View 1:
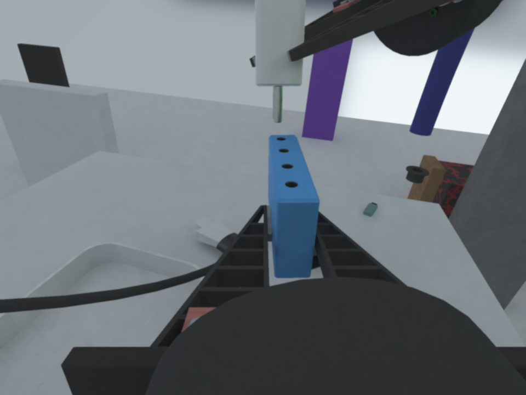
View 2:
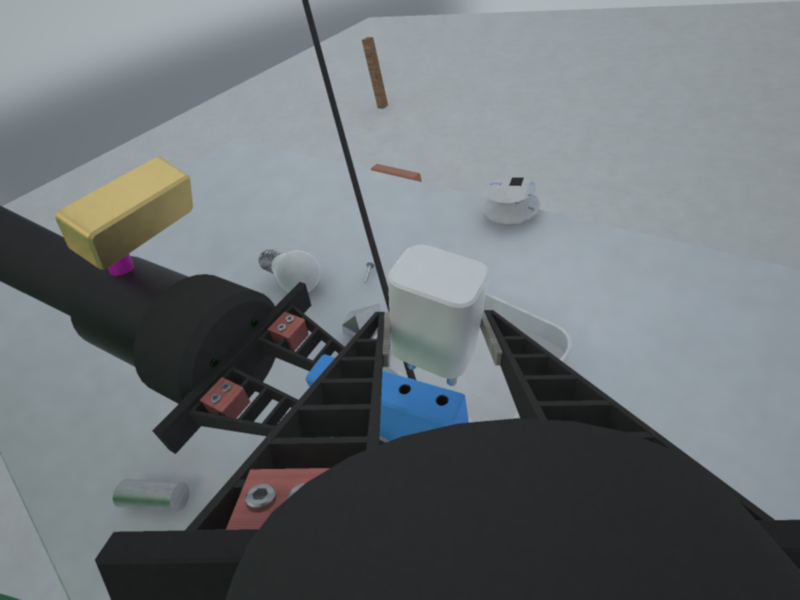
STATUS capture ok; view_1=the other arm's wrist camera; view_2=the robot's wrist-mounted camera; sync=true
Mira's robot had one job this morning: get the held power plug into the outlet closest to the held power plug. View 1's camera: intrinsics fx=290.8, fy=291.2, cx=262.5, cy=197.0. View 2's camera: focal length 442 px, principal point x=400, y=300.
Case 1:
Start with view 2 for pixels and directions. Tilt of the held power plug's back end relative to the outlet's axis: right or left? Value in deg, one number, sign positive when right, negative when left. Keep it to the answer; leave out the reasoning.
+9.1

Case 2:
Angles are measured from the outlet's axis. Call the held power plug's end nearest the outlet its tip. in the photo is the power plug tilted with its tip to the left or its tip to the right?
left

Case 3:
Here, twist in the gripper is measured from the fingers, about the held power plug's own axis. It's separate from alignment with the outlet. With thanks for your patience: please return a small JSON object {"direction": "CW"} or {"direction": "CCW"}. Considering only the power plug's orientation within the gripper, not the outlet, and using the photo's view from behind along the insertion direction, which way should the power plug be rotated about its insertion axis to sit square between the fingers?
{"direction": "CCW"}

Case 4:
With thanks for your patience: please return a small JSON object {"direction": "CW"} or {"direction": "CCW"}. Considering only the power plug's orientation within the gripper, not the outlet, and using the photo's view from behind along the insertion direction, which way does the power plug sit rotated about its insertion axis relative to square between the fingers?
{"direction": "CW"}

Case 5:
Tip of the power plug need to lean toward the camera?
Yes

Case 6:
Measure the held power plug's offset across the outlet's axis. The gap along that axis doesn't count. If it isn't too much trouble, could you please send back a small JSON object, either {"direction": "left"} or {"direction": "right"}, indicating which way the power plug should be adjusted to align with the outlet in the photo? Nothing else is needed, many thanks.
{"direction": "left"}
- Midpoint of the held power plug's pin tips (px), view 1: x=277, y=120
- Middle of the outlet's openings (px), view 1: x=282, y=144
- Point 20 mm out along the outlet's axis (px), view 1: x=283, y=110
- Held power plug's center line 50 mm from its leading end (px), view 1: x=278, y=22
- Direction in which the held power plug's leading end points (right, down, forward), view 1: [0.00, 0.94, 0.34]
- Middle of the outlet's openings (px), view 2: x=423, y=394
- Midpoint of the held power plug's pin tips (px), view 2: x=431, y=374
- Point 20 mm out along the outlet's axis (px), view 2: x=416, y=366
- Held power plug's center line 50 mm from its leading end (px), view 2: x=437, y=294
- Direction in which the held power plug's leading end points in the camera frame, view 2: [0.01, 0.69, 0.72]
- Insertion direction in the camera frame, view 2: [0.18, 0.75, 0.64]
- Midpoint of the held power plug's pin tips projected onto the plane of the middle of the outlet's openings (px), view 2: x=435, y=391
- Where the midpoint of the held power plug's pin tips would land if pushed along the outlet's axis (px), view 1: x=276, y=141

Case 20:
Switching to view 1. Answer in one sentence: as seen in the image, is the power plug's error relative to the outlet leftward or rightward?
Its error is leftward.
